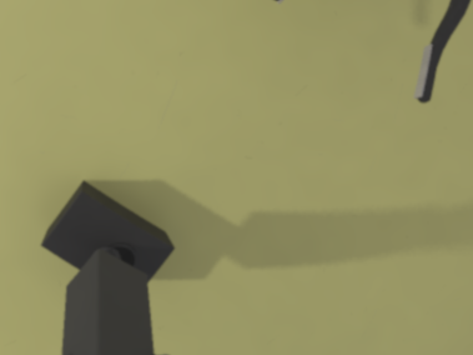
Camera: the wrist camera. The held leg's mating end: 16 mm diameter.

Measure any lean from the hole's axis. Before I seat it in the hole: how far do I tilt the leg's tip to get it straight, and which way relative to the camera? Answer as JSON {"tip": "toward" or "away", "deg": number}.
{"tip": "away", "deg": 8}
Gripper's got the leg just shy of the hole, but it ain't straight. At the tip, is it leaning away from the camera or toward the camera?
Toward
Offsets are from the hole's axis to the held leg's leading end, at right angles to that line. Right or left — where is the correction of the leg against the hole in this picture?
Right
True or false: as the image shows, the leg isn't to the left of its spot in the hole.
False
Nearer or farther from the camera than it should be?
nearer
